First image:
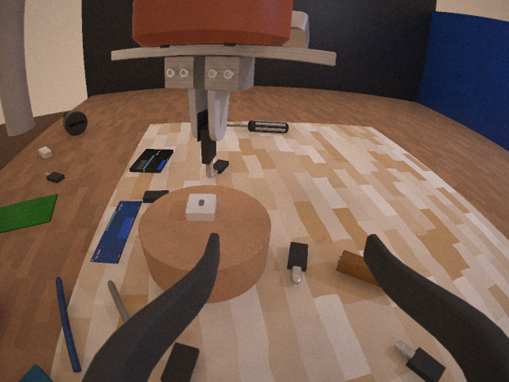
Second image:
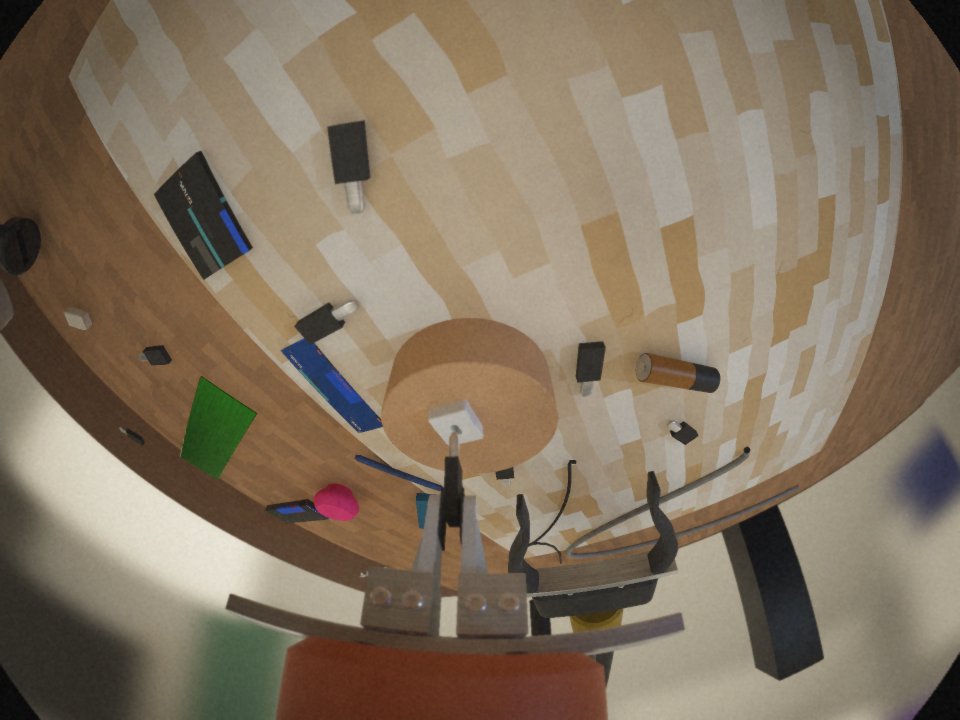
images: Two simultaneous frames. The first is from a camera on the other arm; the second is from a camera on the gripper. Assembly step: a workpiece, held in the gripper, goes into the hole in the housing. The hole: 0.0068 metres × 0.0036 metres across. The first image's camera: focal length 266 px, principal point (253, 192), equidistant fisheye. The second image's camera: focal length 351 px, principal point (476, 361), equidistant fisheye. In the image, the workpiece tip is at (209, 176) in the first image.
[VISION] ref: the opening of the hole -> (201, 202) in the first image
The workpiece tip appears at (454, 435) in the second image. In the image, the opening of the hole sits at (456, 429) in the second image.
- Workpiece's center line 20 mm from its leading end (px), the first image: (208, 147)
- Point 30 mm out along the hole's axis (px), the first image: (198, 156)
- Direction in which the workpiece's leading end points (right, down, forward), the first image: [-0.06, 0.79, 0.60]
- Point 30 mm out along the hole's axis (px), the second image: (453, 494)
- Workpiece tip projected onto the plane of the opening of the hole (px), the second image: (455, 410)
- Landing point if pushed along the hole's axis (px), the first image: (210, 192)
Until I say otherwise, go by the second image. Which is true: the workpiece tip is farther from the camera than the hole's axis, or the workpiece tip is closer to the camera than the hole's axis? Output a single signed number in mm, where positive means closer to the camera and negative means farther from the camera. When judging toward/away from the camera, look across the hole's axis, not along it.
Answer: +12.1
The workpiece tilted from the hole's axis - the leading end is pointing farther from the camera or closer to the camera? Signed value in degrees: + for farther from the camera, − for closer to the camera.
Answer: -4
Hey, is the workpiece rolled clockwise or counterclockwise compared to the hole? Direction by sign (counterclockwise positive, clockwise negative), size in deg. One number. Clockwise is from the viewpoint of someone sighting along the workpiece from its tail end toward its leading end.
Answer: -17
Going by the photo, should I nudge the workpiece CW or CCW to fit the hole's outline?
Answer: Nudge it 17° CCW.
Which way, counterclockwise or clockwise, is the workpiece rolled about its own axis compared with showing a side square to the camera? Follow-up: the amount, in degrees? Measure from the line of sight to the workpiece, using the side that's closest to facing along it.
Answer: Counterclockwise, 8°
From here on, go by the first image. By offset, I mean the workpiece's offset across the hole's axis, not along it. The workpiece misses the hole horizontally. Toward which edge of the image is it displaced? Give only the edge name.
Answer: right
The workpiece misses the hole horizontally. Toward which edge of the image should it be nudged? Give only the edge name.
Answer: left
